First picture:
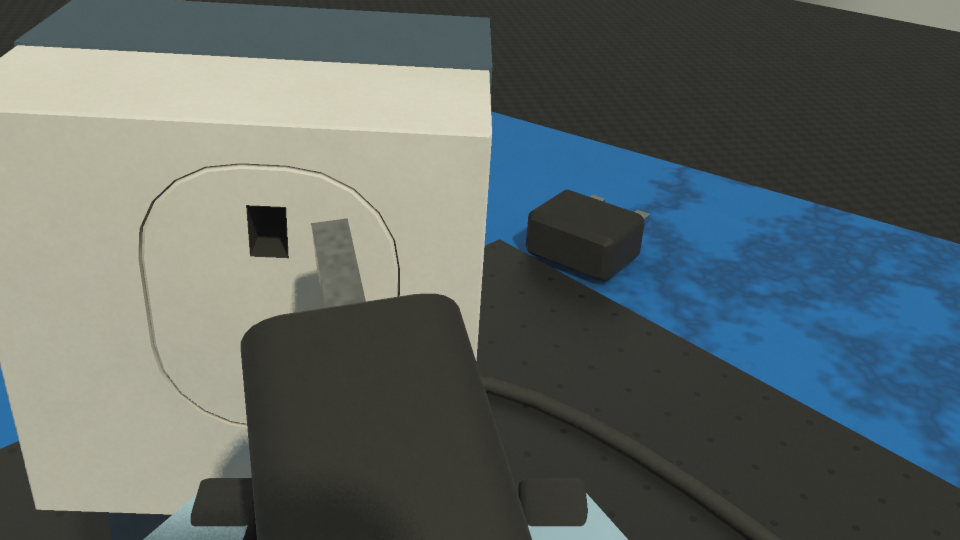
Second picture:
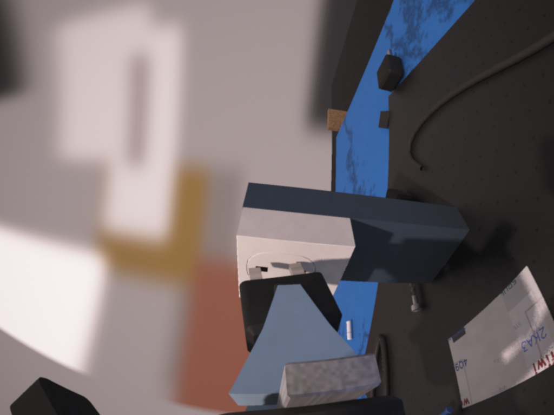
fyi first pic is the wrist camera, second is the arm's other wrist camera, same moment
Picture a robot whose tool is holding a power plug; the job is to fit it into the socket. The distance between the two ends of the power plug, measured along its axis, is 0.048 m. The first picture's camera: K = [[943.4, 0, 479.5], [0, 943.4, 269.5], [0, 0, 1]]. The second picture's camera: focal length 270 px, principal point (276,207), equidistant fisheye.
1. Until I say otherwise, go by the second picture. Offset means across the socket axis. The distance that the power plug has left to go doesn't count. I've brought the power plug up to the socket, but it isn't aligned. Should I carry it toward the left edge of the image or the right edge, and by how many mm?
The right edge, 3.6 mm
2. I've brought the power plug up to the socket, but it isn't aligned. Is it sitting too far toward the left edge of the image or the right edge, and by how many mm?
The left edge, 3.6 mm
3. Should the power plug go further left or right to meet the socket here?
right
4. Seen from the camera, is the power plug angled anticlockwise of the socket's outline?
Yes
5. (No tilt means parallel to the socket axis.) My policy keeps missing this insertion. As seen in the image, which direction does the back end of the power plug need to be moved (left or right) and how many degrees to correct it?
Left, 14 degrees
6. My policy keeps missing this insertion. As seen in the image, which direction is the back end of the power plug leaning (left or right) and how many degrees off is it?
Right, 14 degrees
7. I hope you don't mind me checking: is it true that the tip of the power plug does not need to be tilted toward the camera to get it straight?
No
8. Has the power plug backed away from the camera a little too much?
No
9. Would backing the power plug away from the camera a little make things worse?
No
